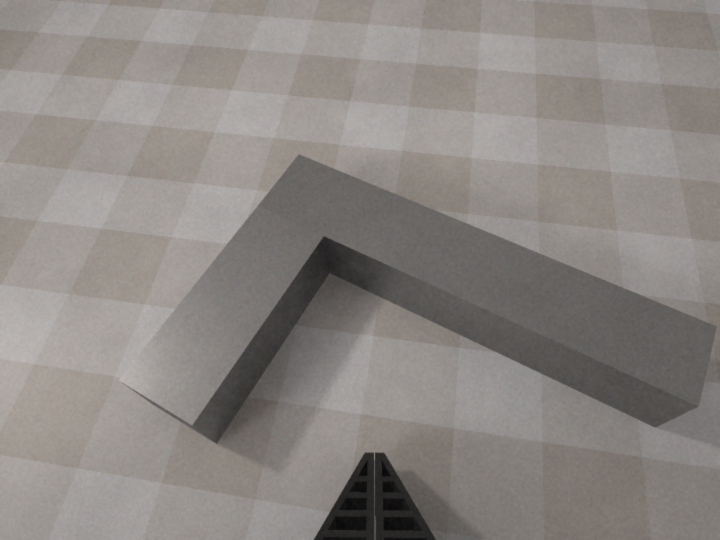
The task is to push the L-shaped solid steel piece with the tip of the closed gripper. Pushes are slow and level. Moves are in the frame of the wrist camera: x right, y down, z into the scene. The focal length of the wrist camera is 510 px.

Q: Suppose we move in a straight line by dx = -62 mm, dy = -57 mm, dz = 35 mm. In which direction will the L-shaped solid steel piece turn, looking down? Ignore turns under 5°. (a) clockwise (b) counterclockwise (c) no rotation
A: a
